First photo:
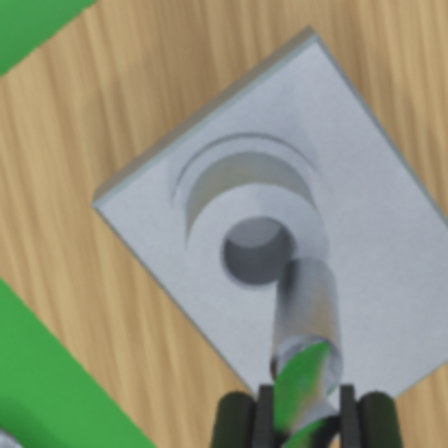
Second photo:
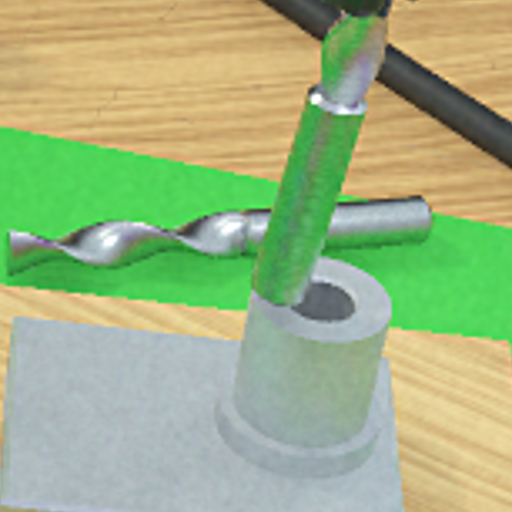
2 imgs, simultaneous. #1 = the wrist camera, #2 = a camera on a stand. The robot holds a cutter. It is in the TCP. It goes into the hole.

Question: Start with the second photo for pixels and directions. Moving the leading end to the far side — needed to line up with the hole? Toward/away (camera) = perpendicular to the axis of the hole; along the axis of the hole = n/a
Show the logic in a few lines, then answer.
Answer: The second photo: leading end at [277, 292], hole at [321, 298]
The first photo: leading end at [306, 284], hole at [258, 254]
Let g be the gap along the axis, d the offset away from the second photo's camera, and s the offset to the right in the second photo
s ≈ -6.1 mm
In the second photo it looks -0.4 mm out along the axis: 0.8 g + 0.6 d + 0.01 s = -0.4
In the first photo it looks 5.5 mm across the axis (right is positive): -0.96 d - 0.28 s = 5.5
Solving: g = 2.5 mm, d = -4.0 mm
Answer: Yes
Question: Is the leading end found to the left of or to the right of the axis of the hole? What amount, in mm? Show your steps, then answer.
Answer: Leading end at [277, 292], hole at [321, 298]
Gap along the axis ≈ 2.5 mm
Pushed straight in, it lands at [274, 306]
Its miss has a component of 44.7 px left
Scale that way ≈ 7.28 px/mm
Offset = 44.7 / 7.28 = 6.1 mm
Answer: Left, 6.1 mm
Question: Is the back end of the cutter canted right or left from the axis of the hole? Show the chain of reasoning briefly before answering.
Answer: Leading end at [277, 292]
30 mm back along its center line: [333, 111]
If it were straight, that would be at [312, 115]
The difference has a component of 20.5 px right
At about 7.64 px/mm, that's 20.5 / 7.64 = 2.7 mm
Its back end leans asin(2.7 / 30) = 5° that way, so its leading end points left
Answer: Right
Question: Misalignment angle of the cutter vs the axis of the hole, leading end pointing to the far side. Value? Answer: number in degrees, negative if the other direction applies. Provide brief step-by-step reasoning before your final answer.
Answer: If it were straight, the cutter would be seen about 53° from end-on
It's seen about 58° from end-on
Its back end leans 58 - 53 = 5° to the far side, so its leading end points to the near side
Answer: -5
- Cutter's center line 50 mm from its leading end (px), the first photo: [306, 435]
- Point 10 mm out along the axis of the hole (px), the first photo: [263, 278]
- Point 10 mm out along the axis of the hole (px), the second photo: [333, 241]
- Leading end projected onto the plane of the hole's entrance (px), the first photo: [304, 278]
